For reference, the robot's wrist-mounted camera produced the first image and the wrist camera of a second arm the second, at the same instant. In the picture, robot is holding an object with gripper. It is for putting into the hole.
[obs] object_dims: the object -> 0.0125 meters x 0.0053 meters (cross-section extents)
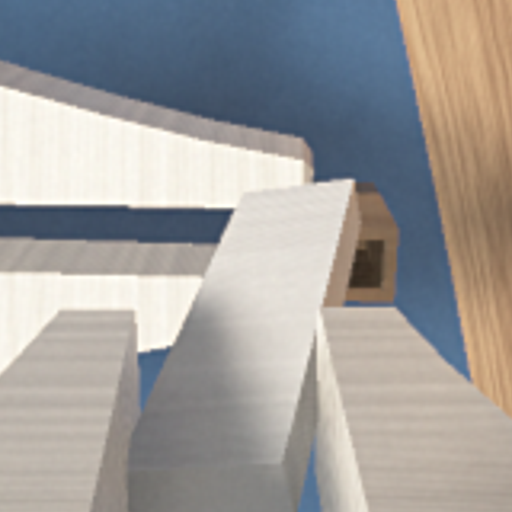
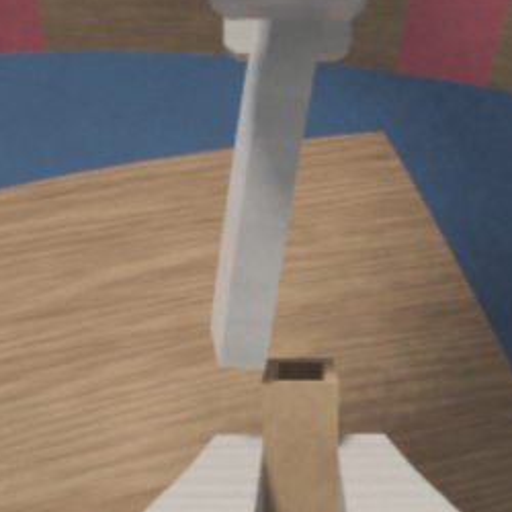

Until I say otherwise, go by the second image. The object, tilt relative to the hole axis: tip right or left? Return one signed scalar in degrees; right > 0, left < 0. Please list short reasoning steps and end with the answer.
Tip at x=236, y=347
30 mm back along its center line: x=273, y=99
If it were straight, that would be at x=233, y=100
The difference has a component of 41.1 px right
At about 8.8 px/mm, that's 41.1 / 8.8 = 4.7 mm
Its back end leans asin(4.7 / 30) = 9° that way, so its tip points left
Final answer: -9
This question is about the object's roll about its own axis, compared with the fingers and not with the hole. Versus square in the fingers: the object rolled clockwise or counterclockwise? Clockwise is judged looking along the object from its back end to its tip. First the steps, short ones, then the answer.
Across its tip, its midline runs from x=214, y=345 to x=257, y=348
Square in the fingers, that would run from x=214, y=344 to x=257, y=350
So it's rolled about 12° counterclockwise
Final answer: counterclockwise
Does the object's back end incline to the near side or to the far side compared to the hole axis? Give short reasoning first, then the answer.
If it were straight, the object would be seen about 80° from end-on
It's seen about 69° from end-on
Its back end leans 80 - 69 = 11° to the near side, so its tip points to the far side
Final answer: near side
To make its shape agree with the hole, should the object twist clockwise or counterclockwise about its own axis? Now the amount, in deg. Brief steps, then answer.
Across its tip, its midline runs from x=214, y=345 to x=257, y=348
Matched to the hole, that would run from x=214, y=344 to x=257, y=350
So it's rolled about 12° counterclockwise
Final answer: 12 deg clockwise
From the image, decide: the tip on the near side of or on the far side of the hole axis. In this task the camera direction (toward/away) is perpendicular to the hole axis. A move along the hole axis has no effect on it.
near side
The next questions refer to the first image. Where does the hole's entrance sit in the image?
x=327, y=264
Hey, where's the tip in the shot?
x=302, y=207
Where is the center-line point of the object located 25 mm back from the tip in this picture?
x=266, y=313
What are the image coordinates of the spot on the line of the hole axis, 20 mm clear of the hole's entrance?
x=344, y=322
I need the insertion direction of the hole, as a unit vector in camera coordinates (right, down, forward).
[-0.03, -0.33, 0.94]
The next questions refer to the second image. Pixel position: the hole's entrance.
x=299, y=369
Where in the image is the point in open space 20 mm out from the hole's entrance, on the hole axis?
x=299, y=211
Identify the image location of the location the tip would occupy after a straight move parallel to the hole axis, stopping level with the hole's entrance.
x=236, y=375
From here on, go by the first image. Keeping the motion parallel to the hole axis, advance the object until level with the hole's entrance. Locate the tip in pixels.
x=300, y=199
